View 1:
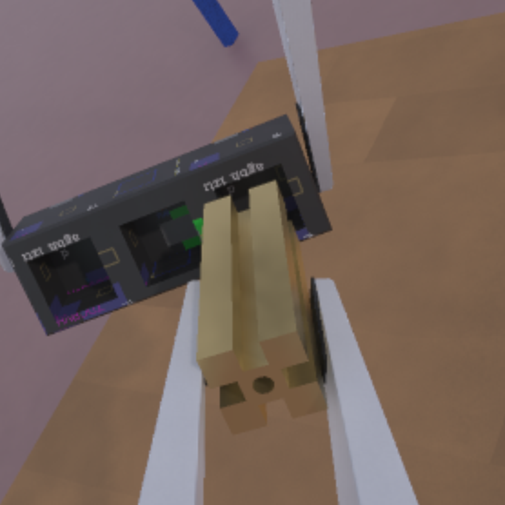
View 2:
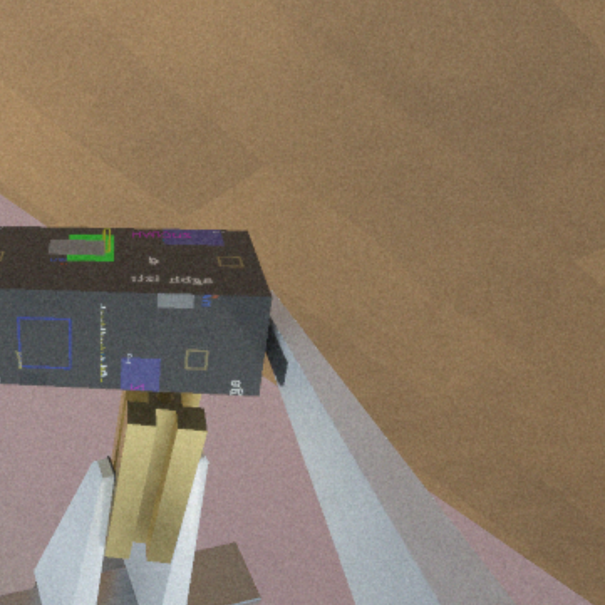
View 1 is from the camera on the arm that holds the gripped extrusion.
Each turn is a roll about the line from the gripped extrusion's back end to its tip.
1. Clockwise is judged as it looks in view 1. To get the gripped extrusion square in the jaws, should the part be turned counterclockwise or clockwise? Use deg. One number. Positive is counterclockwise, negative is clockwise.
-19

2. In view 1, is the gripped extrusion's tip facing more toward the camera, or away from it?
away

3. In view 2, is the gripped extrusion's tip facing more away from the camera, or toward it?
toward
